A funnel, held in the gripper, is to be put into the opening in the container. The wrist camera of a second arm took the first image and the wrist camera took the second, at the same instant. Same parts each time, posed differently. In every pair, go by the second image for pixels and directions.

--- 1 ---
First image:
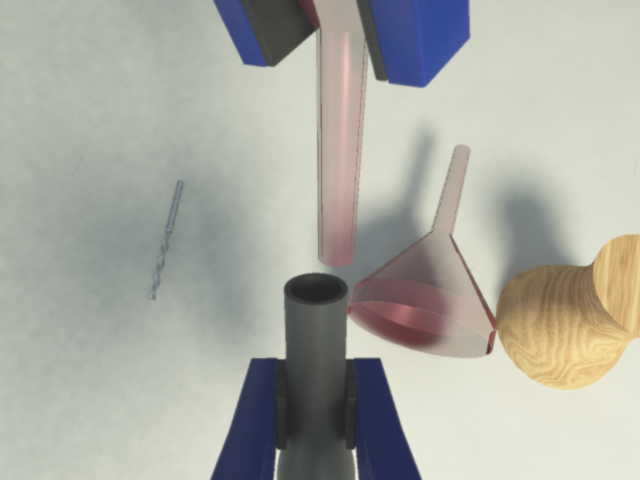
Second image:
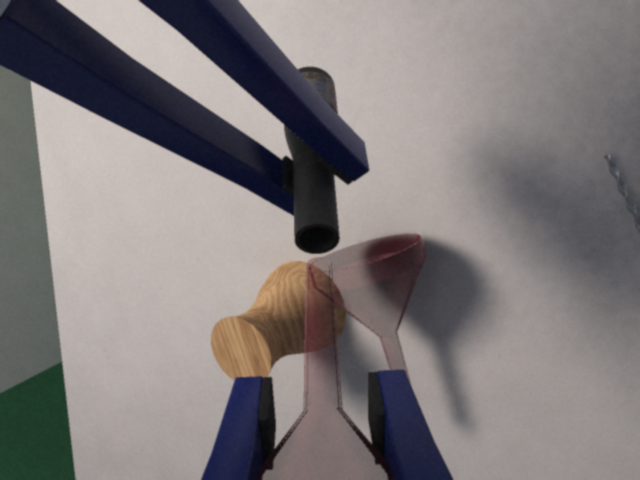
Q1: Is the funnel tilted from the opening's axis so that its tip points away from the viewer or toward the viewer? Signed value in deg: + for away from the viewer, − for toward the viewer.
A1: 0
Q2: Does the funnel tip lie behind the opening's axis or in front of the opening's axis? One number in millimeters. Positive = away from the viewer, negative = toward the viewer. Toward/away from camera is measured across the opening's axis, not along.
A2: 7
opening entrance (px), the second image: (317,239)

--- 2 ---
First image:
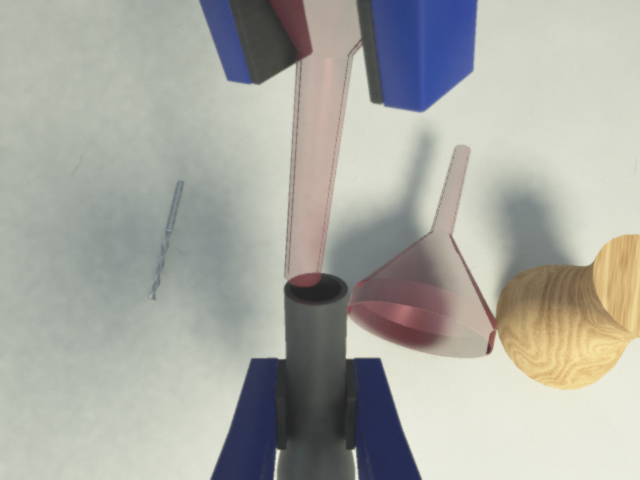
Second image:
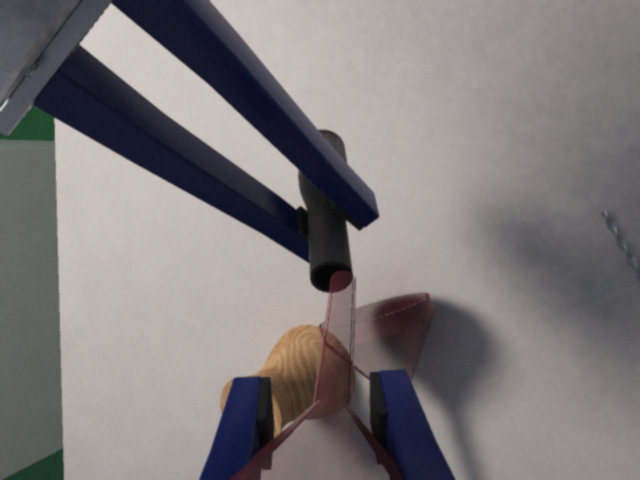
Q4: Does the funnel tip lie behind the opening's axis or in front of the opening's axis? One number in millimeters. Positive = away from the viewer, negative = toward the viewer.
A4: 0
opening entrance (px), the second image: (331,277)

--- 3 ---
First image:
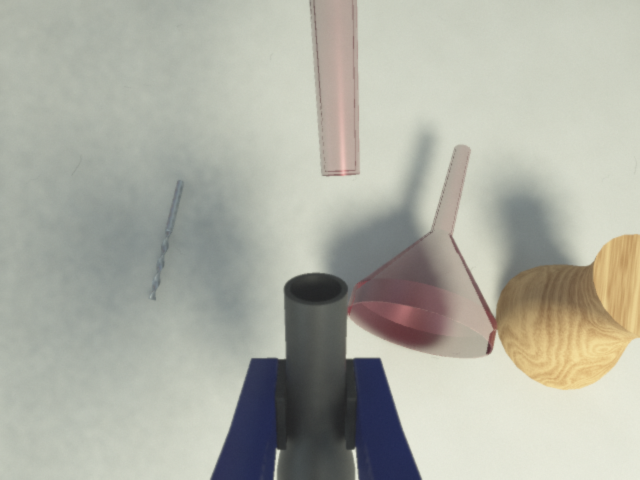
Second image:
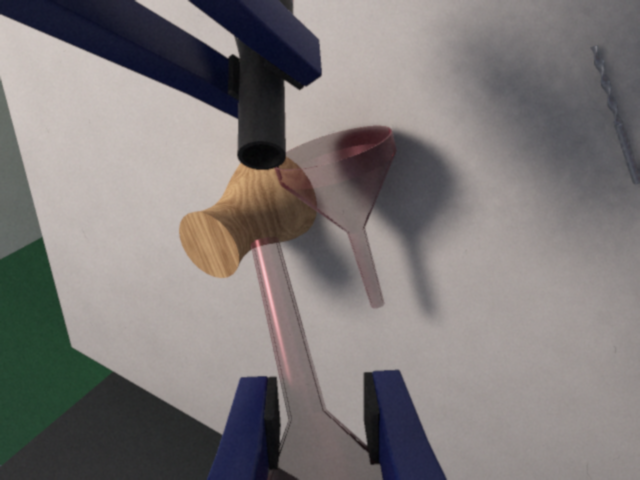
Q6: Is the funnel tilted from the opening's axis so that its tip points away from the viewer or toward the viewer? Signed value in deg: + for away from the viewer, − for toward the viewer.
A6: -8
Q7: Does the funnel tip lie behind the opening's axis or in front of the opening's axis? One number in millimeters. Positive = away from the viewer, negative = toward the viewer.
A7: 8
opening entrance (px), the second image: (261,156)

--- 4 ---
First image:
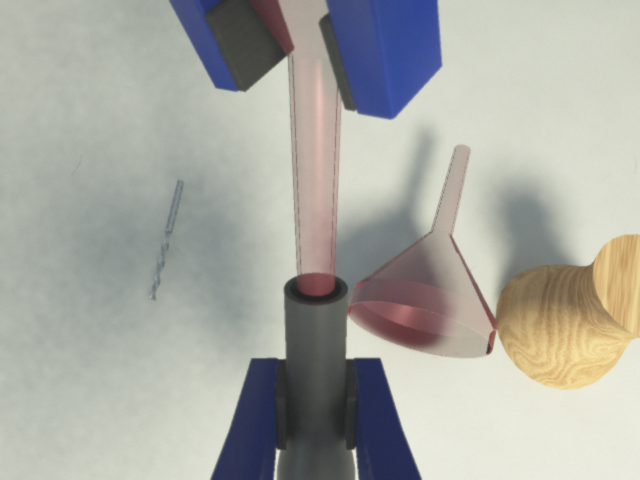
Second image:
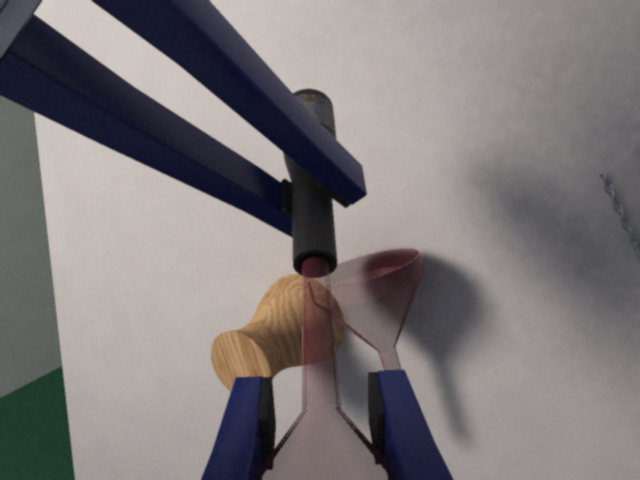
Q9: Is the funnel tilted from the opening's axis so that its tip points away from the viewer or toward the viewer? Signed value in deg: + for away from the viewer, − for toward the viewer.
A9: 0
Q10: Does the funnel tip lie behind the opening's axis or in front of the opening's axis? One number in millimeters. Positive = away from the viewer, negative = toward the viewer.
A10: 0
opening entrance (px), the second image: (315,264)

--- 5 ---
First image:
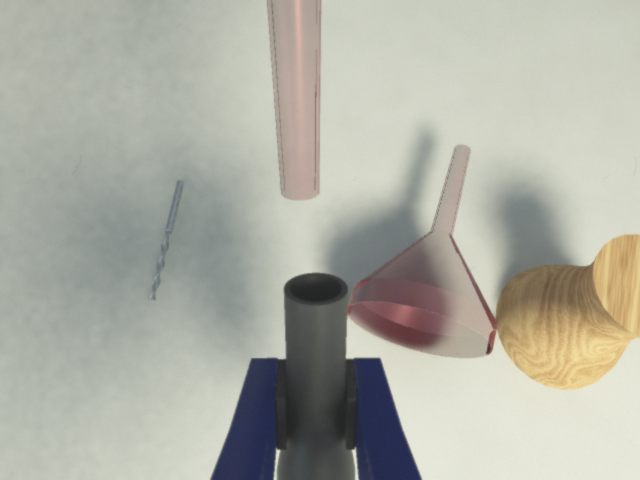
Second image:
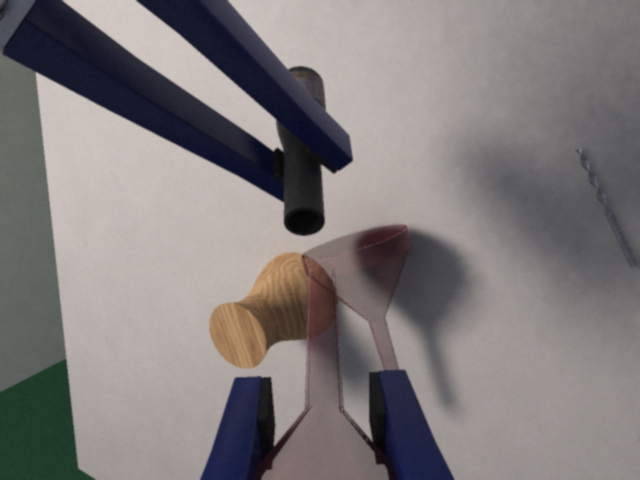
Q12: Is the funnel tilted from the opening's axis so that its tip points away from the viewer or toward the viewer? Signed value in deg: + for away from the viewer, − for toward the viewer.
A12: 3
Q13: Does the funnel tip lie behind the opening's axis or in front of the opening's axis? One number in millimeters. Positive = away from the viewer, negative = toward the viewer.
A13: 1
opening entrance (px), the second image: (304,222)

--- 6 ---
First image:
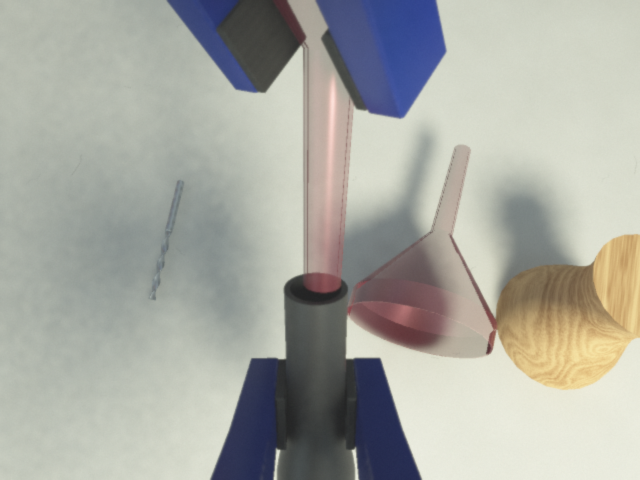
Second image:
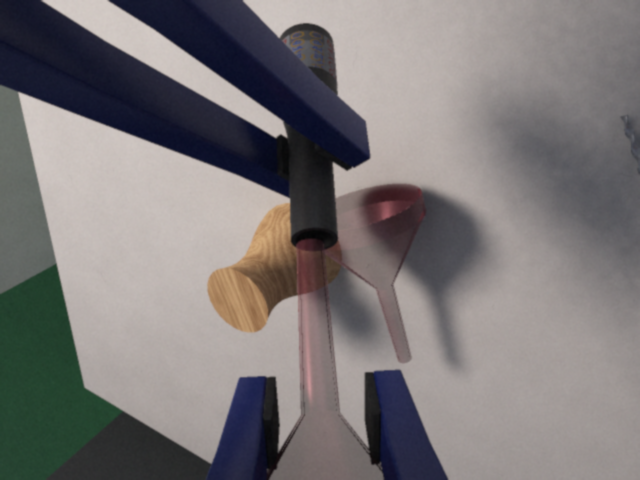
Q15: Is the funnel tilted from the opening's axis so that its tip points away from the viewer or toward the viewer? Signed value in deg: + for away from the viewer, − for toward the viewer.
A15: -4
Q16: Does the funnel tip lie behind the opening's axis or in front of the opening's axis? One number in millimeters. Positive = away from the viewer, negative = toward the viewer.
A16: 1
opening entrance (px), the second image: (314,239)
